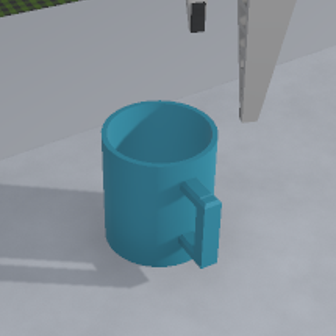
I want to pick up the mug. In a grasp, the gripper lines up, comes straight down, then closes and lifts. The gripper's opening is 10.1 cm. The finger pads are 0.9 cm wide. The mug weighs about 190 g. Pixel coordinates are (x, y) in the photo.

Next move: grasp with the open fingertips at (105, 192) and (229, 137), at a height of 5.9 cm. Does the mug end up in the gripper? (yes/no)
yes
